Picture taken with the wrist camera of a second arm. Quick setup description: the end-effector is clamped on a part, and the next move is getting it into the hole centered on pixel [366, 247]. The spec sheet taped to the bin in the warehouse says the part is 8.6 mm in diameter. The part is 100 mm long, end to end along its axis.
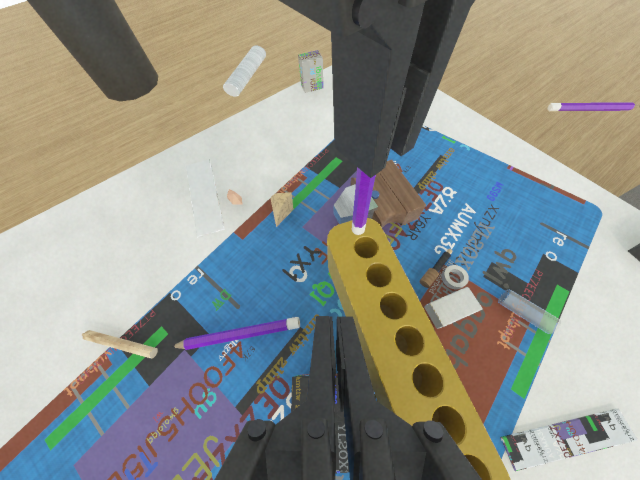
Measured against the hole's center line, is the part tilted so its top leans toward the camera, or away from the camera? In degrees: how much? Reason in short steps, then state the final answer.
If it were straight, the part would be seen about 29° from end-on
It's seen about 27° from end-on
Its top leans 29 - 27 = 2° toward the camera, so its lower end points away from the camera
So: toward, 2 deg
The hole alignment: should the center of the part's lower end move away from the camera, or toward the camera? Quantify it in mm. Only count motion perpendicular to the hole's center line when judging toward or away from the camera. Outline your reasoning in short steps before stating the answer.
Lower end at (358, 229), hole at (366, 247)
Gap along the axis ≈ 10.1 mm
Pushed straight in, it lands at (356, 236)
Its miss has a component of 8.0 px away from the camera
Scale that way ≈ 1.3 px/mm
Offset = 8.0 / 1.3 = 6.2 mm
So: toward, 6.2 mm
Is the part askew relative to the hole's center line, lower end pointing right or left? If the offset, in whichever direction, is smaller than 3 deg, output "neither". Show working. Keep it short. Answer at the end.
Lower end at (358, 229)
50 mm back along its center line: (364, 183)
If it were straight, that would be at (367, 179)
The difference has a component of 2.2 px left
At about 2.09 px/mm, that's 2.2 / 2.09 = 1.1 mm
Its top leans asin(1.1 / 50) = 1° that way, so its lower end points right
So: neither
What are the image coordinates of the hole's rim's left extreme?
(354, 244)
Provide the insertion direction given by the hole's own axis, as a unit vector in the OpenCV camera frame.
[0.04, 0.45, 0.89]
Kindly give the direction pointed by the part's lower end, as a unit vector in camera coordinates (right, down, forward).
[0.07, 0.41, 0.91]
